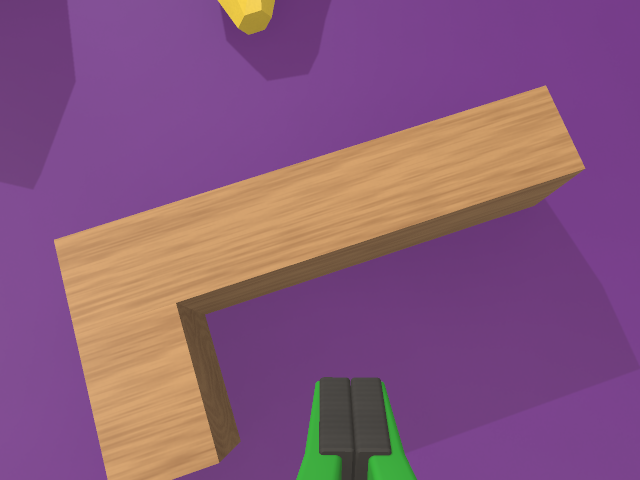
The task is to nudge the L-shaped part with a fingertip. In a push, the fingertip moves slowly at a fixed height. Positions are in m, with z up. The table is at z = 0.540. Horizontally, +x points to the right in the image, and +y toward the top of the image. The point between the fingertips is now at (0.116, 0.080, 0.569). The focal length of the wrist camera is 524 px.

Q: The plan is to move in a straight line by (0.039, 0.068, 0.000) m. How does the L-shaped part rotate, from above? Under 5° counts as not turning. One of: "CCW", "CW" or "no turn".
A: CCW

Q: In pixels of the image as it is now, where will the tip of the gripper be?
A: (484, 165)

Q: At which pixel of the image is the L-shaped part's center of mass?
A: (290, 257)

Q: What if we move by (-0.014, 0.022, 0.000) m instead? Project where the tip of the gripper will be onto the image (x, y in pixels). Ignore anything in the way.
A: (294, 329)

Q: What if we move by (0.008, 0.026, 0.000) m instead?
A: (377, 314)
